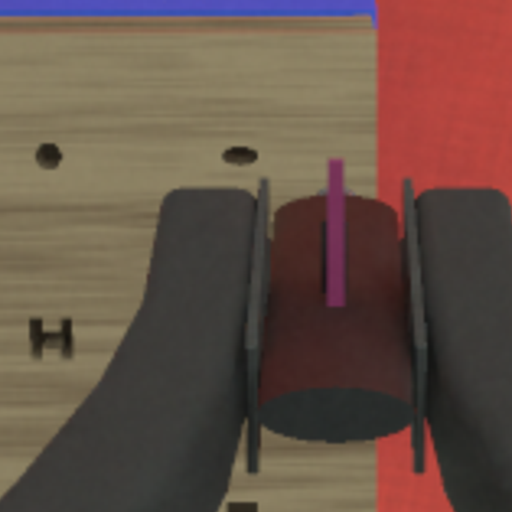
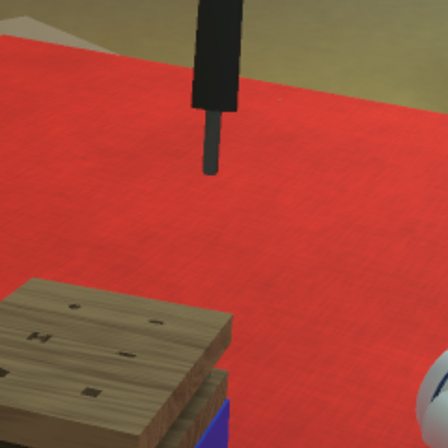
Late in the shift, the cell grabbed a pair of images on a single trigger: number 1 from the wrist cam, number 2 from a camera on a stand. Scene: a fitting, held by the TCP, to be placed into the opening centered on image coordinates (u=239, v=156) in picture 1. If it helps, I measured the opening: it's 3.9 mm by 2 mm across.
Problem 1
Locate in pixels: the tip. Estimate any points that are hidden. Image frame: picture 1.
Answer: [335, 193]

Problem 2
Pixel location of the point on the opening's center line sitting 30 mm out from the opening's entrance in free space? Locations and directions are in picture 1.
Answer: [231, 204]

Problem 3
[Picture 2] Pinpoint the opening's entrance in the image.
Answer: [156, 322]

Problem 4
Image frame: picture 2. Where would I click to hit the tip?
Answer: [209, 174]

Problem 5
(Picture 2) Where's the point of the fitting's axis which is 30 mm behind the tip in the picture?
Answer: [218, 38]

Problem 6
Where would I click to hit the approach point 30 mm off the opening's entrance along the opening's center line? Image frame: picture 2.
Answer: [163, 197]

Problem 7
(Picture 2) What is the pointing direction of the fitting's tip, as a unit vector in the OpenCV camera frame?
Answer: [-0.05, 0.97, 0.23]

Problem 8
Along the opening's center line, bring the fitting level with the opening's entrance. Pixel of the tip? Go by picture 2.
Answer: [199, 326]

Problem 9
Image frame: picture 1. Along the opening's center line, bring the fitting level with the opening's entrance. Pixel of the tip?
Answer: [330, 137]

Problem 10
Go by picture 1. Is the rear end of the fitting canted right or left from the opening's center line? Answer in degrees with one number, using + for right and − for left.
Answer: -1

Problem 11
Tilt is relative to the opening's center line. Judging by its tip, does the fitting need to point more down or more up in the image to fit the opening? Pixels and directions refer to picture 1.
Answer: up

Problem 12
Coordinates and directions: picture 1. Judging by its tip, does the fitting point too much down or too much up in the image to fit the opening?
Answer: down

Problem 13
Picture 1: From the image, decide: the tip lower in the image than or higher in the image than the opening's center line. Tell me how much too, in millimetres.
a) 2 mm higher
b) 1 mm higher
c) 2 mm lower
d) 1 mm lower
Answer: a

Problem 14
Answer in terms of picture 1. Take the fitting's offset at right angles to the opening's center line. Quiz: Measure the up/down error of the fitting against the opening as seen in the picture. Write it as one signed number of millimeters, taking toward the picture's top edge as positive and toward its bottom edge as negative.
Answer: +2 mm
